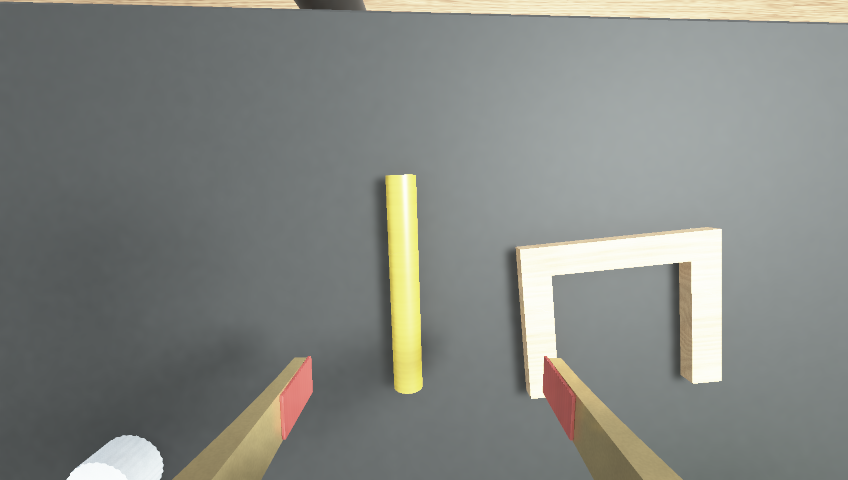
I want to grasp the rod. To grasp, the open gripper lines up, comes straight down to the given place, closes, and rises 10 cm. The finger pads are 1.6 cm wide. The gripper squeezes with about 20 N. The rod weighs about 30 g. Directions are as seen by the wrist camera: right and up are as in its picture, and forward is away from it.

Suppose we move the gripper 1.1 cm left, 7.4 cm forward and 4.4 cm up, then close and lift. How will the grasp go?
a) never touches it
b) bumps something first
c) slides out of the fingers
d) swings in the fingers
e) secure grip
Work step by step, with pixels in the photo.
Open fingertips: [330, 261] and [487, 260]
Their height above the table: 0.2 cm
Way in: clear.
The fingers overlap it by 1.6 cm from their tips.
Width at the pads: 1.7 cm
Once gripped, the pads press on it head-on.
Weight: about 30 g
Center of mass: [404, 284], 1.3 cm horizontally from the middle of where it's gripped
The pads can hold that.
Answer: e
